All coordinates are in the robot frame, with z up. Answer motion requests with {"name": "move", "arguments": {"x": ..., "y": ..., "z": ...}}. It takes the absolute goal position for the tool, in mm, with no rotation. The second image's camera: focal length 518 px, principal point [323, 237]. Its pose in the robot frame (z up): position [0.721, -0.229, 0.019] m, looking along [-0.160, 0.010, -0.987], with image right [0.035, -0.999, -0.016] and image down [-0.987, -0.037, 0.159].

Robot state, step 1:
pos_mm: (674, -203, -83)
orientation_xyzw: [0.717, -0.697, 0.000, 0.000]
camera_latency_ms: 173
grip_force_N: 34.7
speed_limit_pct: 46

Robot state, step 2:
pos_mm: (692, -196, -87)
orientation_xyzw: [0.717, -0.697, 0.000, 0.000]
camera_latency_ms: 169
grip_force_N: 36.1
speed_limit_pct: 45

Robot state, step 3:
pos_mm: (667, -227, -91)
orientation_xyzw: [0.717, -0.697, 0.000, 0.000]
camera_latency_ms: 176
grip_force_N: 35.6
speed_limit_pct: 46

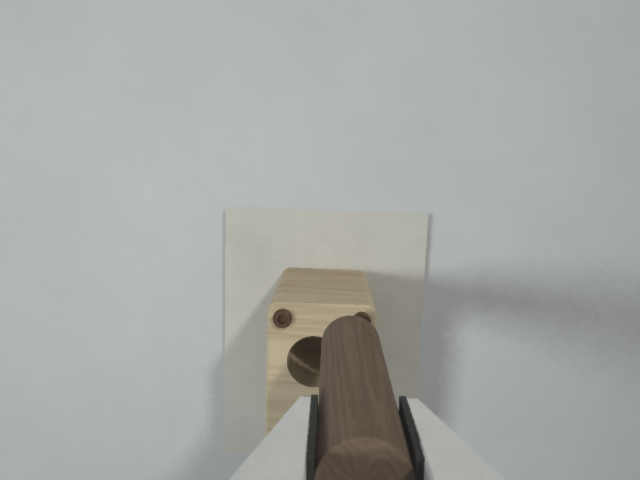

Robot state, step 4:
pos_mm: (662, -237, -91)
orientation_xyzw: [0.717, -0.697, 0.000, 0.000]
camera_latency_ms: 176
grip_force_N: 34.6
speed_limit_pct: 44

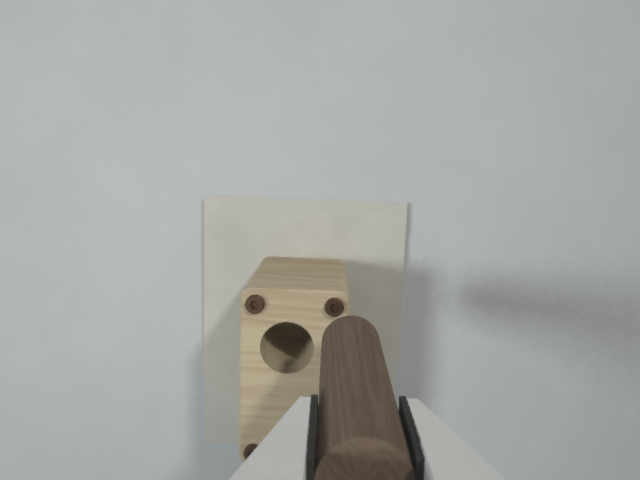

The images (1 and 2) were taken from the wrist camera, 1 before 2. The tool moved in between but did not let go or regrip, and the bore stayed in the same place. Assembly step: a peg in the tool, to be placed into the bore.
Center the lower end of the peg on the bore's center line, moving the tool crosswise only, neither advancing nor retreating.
{"name": "move", "arguments": {"x": 652, "y": -215, "z": -91}}
